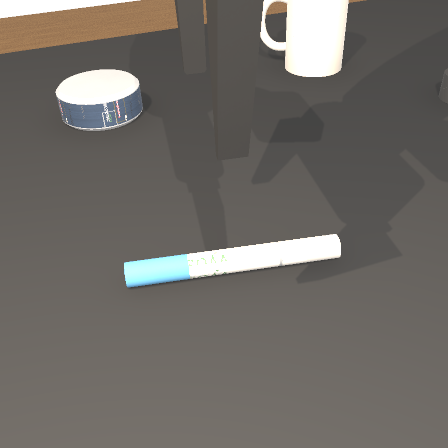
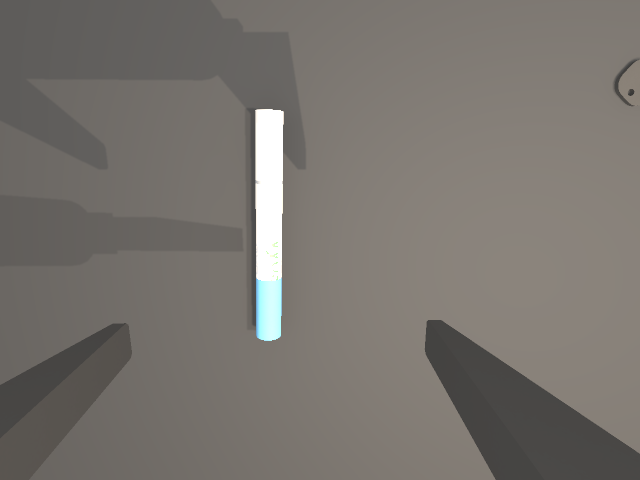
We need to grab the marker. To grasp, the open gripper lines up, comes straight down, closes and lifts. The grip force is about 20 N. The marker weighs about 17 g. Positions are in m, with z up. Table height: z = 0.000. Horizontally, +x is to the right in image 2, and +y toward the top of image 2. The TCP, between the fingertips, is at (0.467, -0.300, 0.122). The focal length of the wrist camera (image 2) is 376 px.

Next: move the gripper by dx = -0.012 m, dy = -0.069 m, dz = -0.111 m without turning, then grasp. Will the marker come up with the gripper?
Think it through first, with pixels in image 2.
Open fingertips: (201, 352) and (349, 350)
Their height above the table: 0.011 m
Way in: clear.
Between the pads: nothing. They close 0.005 m to the side of it.
Answer: No

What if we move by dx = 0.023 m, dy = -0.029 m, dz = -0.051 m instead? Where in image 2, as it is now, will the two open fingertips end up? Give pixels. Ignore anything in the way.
(236, 341) and (437, 338)

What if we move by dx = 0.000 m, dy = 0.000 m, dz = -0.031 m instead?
(164, 301) and (401, 299)

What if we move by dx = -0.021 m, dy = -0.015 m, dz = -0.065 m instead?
(151, 303) and (344, 302)

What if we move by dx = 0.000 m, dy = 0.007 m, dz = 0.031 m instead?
(67, 375) and (465, 369)

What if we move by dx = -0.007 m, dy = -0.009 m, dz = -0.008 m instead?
(123, 350) and (397, 347)

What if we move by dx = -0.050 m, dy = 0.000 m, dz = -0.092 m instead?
(116, 260) and (290, 259)

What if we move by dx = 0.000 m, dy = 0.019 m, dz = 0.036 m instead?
(45, 340) and (478, 335)
